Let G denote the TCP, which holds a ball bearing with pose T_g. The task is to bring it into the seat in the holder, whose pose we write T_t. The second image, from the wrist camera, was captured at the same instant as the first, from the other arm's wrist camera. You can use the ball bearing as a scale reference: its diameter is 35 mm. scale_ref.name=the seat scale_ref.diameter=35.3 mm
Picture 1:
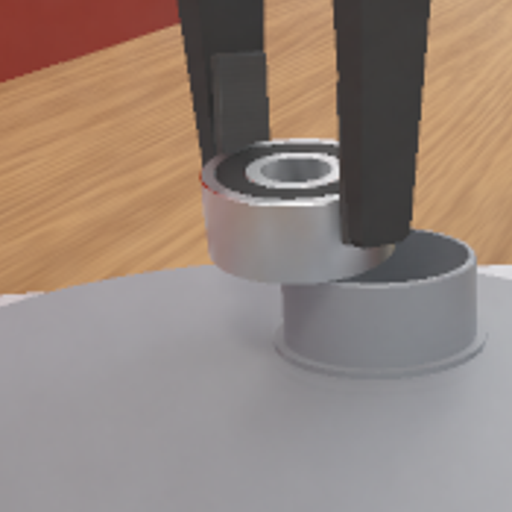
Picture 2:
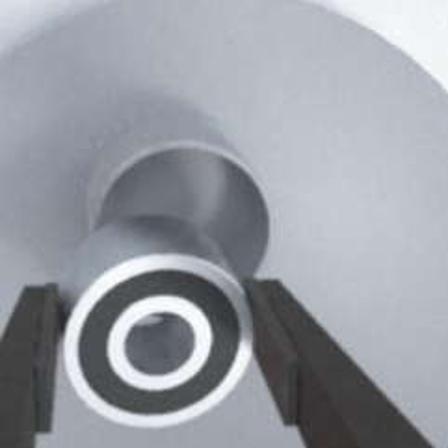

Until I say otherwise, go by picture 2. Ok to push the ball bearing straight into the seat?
No. Tilt the ball bearing's rear end 2.5° to the left and 5.8° nearer to the camera, pivoting on its leading end. Shift the ball bearing 11 mm to the right and 9 mm nearer to the camera. Then push it straight in.
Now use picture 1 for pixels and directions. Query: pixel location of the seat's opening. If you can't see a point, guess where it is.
x=379, y=254
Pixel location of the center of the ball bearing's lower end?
x=303, y=245
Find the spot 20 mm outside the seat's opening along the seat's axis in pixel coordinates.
x=376, y=153
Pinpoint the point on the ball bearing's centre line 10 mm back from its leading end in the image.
x=298, y=196
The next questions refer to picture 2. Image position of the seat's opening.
x=183, y=232
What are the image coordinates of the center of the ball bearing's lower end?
x=144, y=295
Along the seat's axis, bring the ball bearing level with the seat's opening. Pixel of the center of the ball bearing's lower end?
x=143, y=289
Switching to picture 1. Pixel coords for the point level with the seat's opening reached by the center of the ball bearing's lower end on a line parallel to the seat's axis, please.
x=303, y=256
